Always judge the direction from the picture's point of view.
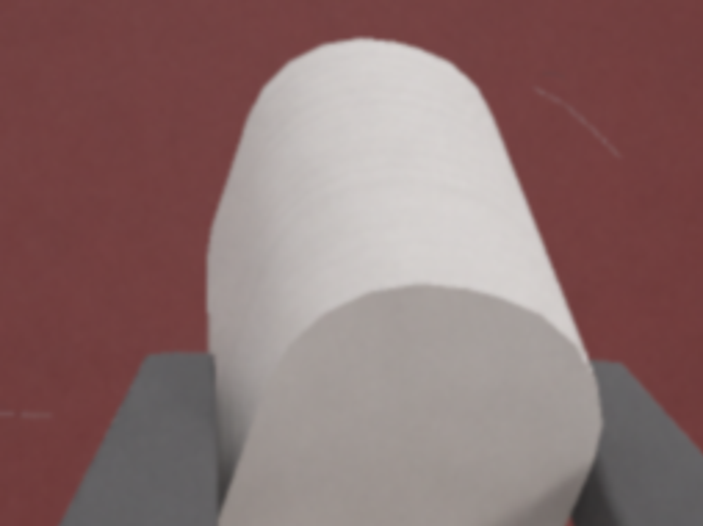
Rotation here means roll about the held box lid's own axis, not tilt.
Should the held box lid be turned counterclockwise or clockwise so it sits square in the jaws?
Counterclockwise
